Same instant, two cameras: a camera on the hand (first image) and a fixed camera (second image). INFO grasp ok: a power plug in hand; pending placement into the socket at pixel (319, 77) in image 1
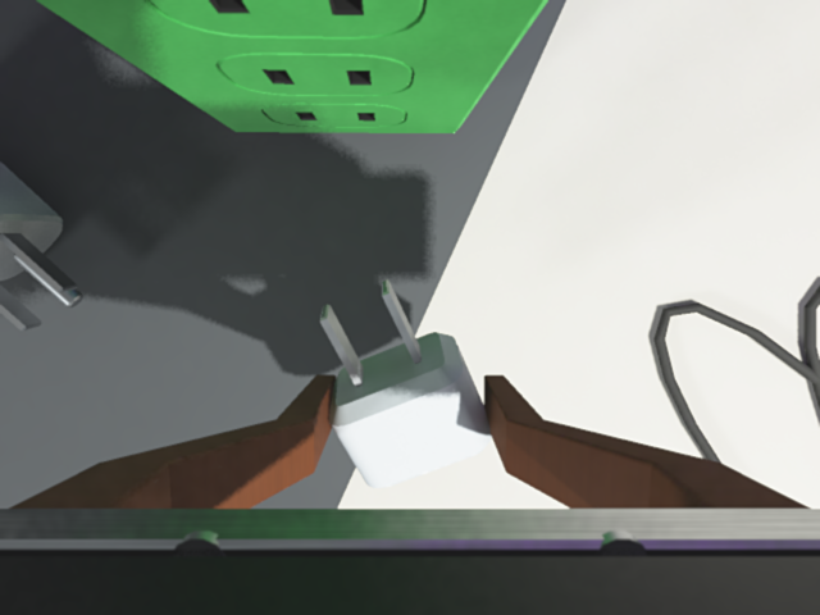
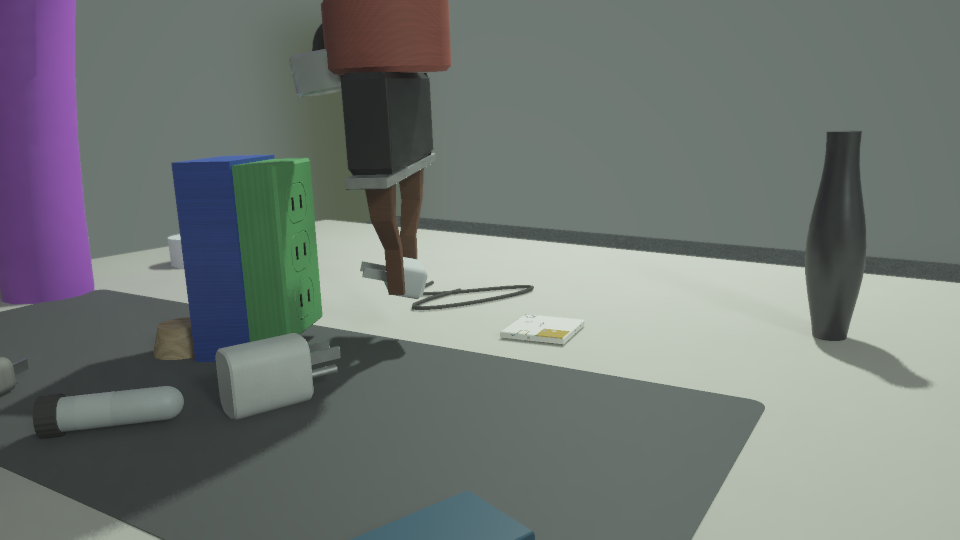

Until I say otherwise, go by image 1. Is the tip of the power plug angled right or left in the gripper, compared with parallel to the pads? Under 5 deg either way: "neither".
Left

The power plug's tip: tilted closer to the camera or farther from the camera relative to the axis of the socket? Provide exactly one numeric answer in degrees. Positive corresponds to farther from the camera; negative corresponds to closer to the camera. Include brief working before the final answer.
If it were straight, the power plug would be seen about 97° from end-on
It's seen about 111° from end-on
Its back end leans 111 - 97 = 14° farther from the camera, so its tip points closer to the camera
Answer: -14

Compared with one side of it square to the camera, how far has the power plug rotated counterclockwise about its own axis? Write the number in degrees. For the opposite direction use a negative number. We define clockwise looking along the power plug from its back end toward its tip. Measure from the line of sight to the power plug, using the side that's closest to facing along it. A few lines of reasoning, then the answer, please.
Across its tip, its midline runs from (320, 312) to (388, 284)
Square to the camera, that would run from (320, 315) to (387, 282)
So it's rolled about 12° counterclockwise
Answer: 12

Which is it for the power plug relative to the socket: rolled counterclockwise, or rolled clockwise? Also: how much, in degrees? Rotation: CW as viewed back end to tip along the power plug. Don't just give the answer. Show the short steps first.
Across its tip, its midline runs from (320, 312) to (388, 284)
Matched to the socket, that would run from (320, 313) to (388, 284)
So it's rolled about 2° counterclockwise
Answer: 2 deg counterclockwise

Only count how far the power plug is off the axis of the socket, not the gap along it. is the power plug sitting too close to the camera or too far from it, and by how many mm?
too far from the camera, 12.0 mm

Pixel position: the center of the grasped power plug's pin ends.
(354, 298)

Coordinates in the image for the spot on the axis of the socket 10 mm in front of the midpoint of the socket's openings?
(320, 142)

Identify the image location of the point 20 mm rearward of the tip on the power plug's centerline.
(395, 380)

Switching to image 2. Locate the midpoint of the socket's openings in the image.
(301, 251)

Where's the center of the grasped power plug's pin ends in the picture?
(362, 269)

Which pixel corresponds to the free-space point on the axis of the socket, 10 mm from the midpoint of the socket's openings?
(316, 251)

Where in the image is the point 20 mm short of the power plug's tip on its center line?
(393, 274)

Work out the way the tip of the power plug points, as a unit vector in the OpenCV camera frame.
[-0.93, -0.18, -0.32]

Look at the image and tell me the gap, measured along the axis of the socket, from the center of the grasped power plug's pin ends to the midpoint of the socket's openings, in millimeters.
36.9

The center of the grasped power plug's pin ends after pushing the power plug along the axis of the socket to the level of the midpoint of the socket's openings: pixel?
(305, 269)

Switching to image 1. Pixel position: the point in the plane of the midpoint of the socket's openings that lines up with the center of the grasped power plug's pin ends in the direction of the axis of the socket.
(351, 96)

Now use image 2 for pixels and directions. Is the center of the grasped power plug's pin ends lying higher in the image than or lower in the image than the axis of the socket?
Lower

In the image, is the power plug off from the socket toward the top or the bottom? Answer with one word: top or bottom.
bottom
